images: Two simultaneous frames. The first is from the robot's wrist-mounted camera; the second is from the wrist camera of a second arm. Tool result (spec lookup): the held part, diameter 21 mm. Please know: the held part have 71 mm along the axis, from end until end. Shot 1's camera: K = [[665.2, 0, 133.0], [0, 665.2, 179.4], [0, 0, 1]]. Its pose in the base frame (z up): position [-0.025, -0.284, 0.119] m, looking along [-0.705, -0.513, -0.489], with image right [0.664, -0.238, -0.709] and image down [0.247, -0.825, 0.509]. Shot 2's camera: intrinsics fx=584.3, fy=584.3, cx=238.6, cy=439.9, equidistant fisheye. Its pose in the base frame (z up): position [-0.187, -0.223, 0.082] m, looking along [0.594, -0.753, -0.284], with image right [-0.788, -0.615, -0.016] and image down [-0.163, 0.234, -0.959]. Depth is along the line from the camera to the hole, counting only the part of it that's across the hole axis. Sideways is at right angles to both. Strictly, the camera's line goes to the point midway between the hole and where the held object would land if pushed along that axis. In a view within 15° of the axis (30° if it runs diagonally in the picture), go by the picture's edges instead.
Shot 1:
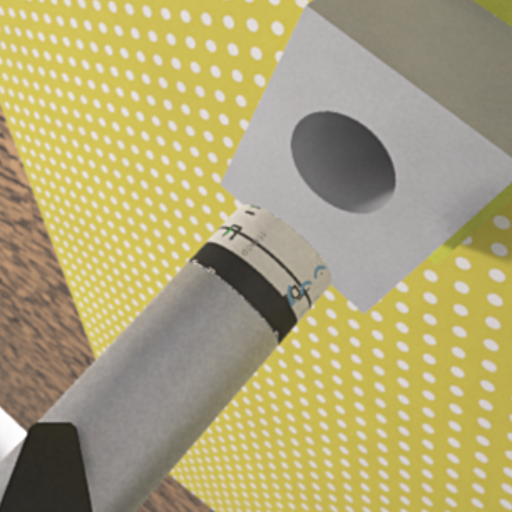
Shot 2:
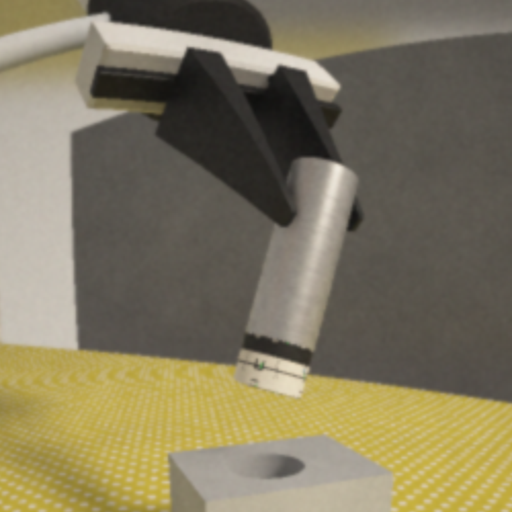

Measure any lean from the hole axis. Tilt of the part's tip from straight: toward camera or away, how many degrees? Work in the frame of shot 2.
Toward, 10°

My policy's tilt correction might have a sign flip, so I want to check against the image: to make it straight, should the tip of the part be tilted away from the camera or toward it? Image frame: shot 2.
The tip should be tilted away from the camera.

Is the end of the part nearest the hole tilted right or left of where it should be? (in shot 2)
left

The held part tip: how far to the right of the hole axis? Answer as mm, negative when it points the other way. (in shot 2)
0.1

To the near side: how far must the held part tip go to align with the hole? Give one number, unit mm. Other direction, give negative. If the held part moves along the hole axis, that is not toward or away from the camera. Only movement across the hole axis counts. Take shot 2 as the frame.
4.2

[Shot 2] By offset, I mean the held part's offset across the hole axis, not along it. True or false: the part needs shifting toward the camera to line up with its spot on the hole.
True
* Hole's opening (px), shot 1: x=340, y=163
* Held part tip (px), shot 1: x=284, y=244
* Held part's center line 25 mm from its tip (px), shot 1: x=191, y=348
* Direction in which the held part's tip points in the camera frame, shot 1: [0.69, -0.69, 0.23]
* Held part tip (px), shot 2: x=266, y=389
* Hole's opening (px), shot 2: x=266, y=465
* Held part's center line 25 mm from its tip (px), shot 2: x=288, y=308
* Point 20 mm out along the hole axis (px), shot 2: x=266, y=400
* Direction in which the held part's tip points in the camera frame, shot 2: [-0.26, 0.96, 0.13]
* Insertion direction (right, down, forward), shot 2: [0.02, 0.96, 0.28]
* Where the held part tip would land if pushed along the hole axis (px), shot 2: x=266, y=460
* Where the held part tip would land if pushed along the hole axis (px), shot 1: x=352, y=181
